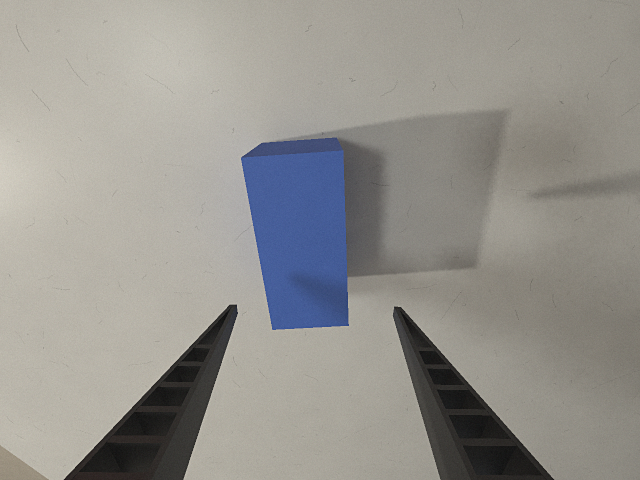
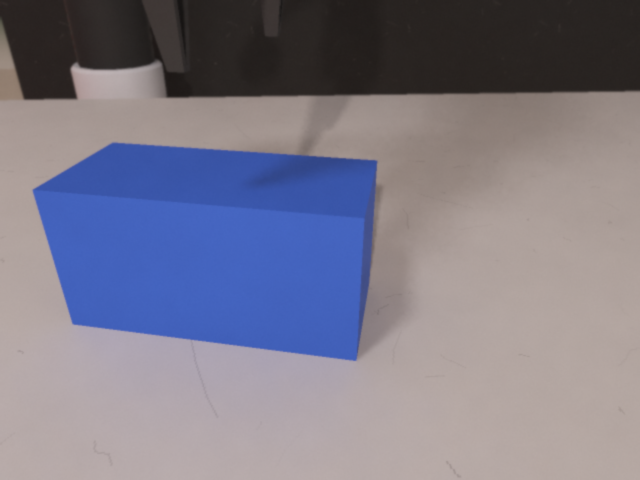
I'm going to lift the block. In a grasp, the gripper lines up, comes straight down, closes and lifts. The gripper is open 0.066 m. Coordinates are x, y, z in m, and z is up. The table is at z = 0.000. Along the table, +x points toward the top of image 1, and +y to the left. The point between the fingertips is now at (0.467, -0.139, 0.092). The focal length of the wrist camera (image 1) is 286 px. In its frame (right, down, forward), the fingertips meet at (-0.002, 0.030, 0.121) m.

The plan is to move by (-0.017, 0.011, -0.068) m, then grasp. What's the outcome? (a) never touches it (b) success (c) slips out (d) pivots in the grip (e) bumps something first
b

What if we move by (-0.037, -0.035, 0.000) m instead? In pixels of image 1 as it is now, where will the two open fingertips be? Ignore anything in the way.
(319, 370) and (456, 372)

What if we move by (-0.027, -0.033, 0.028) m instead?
(314, 414) and (488, 415)

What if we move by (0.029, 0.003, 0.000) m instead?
(218, 247) and (392, 250)

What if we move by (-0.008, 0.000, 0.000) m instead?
(239, 323) and (391, 325)

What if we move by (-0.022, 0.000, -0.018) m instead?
(251, 320) and (380, 322)

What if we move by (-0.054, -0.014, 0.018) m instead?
(274, 431) and (420, 432)

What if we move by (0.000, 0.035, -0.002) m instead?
(155, 306) and (310, 308)

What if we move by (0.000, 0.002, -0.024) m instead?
(245, 277) and (378, 279)
